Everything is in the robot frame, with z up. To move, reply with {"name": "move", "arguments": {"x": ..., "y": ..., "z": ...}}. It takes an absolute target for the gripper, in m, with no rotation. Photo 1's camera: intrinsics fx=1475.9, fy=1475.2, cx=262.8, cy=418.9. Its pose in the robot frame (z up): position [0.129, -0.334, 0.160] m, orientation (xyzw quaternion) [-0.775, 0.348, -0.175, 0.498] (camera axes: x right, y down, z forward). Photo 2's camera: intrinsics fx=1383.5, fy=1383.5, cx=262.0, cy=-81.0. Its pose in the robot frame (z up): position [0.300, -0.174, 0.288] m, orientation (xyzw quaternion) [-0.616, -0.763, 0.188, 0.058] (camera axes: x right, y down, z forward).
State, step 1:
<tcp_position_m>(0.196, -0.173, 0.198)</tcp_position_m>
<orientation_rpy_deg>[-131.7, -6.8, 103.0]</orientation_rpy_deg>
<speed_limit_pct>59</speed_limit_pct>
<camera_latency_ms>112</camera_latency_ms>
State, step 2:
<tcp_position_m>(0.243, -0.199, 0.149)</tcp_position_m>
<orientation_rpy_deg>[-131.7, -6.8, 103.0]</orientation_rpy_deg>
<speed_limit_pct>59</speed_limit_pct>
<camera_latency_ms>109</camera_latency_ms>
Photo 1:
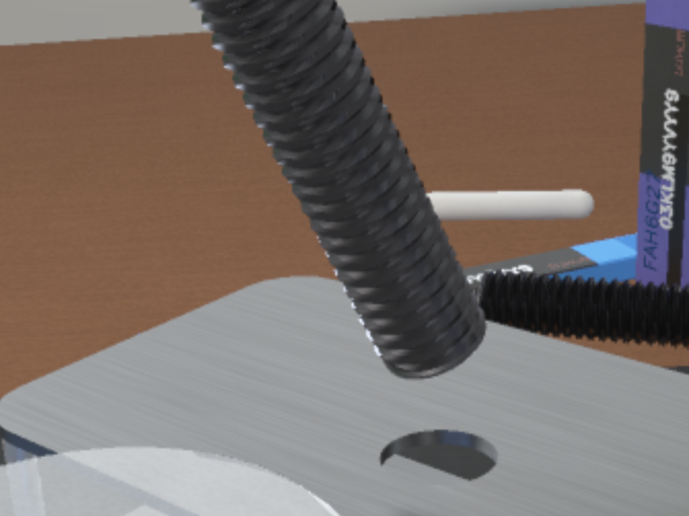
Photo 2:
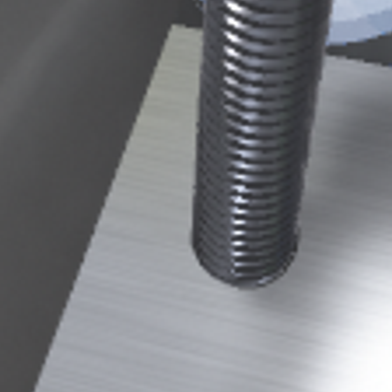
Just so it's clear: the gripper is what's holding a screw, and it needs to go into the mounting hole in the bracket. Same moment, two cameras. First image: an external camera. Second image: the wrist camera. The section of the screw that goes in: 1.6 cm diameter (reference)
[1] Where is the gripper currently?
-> (0.243, -0.199, 0.149)
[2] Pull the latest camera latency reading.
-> 109 ms
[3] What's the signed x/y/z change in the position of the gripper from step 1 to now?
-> (0.047, -0.026, -0.049)
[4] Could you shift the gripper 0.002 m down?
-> {"name": "move", "arguments": {"x": 0.243, "y": -0.199, "z": 0.147}}
